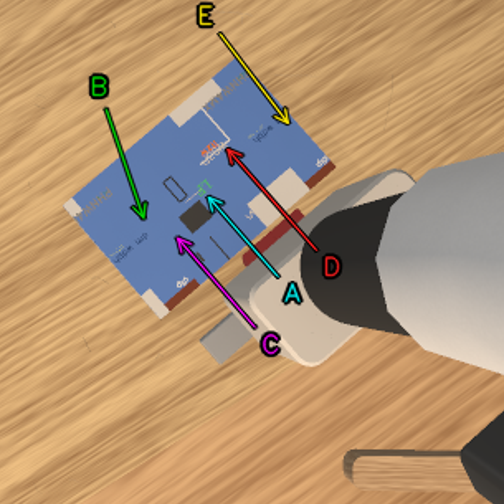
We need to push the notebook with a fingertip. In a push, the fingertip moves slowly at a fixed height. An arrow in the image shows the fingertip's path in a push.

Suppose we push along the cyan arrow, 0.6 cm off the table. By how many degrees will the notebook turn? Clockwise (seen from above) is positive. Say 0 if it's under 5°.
0
